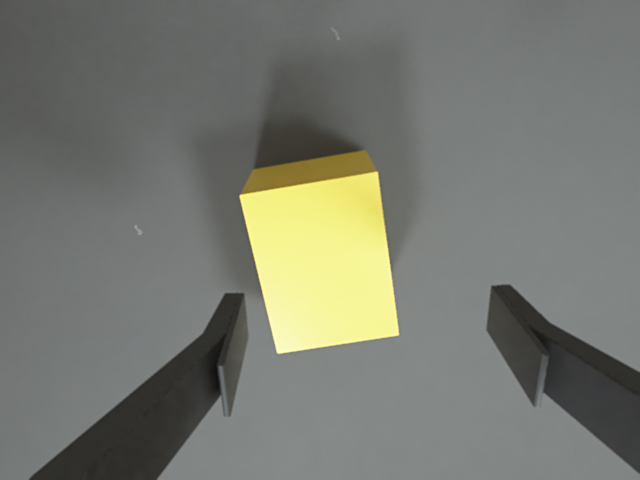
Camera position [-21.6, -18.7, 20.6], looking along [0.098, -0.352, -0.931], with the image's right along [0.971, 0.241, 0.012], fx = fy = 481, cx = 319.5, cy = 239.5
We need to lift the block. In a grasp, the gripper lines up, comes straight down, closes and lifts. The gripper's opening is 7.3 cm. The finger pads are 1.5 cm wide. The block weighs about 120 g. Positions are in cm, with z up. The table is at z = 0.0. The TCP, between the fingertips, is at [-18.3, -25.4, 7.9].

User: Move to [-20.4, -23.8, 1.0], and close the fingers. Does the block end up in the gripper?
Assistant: Yes

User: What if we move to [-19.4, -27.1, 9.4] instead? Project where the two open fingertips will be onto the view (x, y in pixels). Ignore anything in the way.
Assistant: [189, 385] and [445, 377]

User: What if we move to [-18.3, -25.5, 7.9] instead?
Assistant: [246, 318] and [486, 311]

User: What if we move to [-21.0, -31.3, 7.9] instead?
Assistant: [134, 445] and [349, 439]

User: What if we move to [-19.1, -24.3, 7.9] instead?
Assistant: [226, 279] and [475, 271]

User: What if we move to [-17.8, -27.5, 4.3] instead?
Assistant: [260, 315] and [448, 309]

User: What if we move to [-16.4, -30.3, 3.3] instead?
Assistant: [281, 364] and [450, 359]

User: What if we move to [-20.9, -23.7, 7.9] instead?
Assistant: [165, 245] and [422, 237]
